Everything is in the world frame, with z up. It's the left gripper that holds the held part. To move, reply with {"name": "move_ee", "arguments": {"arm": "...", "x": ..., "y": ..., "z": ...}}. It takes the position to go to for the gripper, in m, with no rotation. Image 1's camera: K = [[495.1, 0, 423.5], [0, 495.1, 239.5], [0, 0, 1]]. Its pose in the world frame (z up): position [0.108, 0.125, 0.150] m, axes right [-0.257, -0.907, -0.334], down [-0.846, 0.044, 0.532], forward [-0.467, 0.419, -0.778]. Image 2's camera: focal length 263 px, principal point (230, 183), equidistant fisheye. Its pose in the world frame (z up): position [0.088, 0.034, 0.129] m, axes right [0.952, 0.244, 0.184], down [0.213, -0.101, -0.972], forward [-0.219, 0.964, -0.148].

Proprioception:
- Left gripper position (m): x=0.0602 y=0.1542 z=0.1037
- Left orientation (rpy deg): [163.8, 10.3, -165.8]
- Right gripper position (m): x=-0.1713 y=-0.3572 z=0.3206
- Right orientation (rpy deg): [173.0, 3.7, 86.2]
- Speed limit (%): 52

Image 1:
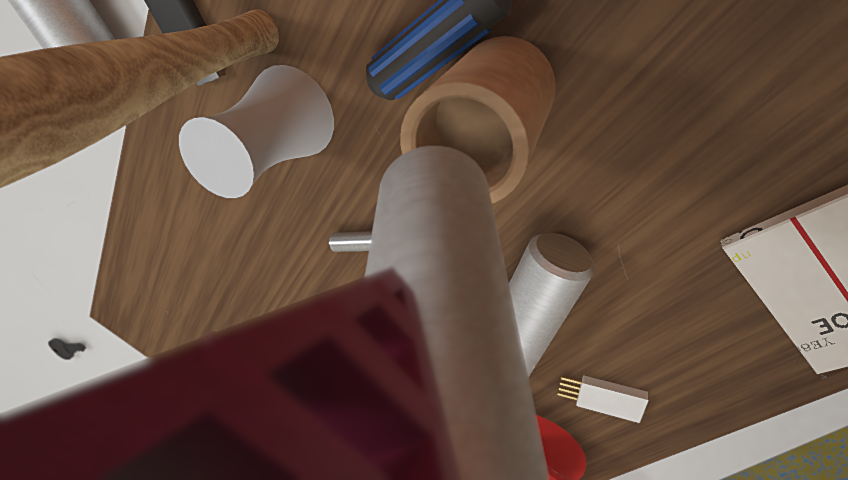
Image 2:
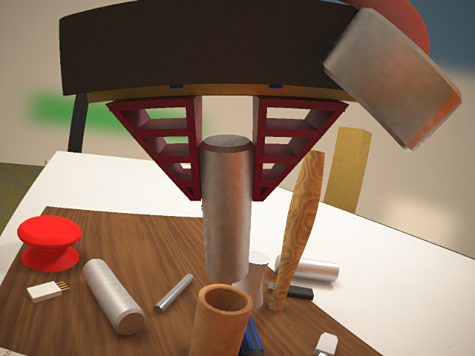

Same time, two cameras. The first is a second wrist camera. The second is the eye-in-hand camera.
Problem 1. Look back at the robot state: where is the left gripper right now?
x=0.0602 y=0.1542 z=0.1037
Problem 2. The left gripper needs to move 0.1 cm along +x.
{"name": "move_ee", "arguments": {"arm": "left", "x": 0.0612, "y": 0.1542, "z": 0.1037}}
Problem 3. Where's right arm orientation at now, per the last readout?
[173.0, 3.7, 86.2]
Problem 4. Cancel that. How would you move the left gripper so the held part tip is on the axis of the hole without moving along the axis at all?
{"name": "move_ee", "arguments": {"arm": "left", "x": 0.0632, "y": 0.1517, "z": 0.1037}}
